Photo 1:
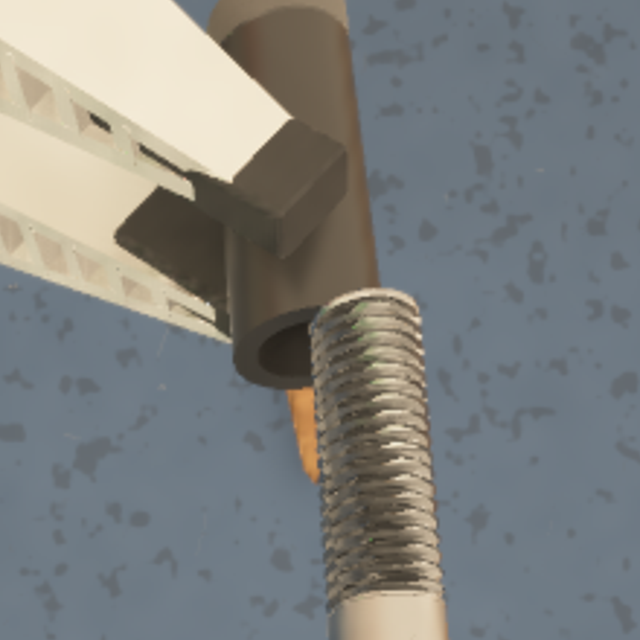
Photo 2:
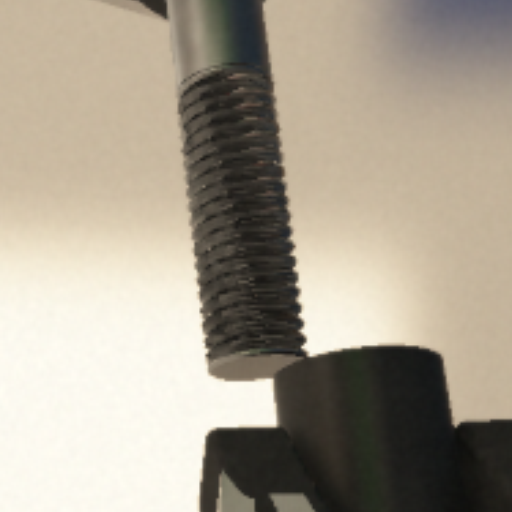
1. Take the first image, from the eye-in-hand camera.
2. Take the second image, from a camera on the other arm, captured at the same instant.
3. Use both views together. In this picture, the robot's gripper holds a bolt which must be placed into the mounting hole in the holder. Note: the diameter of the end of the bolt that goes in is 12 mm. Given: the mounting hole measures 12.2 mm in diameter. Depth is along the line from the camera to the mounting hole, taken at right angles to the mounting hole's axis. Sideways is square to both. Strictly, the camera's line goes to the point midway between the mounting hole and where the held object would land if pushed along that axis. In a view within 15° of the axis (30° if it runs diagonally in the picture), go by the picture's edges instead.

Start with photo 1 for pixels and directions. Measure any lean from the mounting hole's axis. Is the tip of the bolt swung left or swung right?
It's swung right.
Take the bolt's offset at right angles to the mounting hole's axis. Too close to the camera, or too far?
Too close.
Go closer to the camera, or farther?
Farther.
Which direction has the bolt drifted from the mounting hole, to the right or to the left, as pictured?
It has drifted to the right.
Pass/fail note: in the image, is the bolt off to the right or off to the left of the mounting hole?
Off to the right
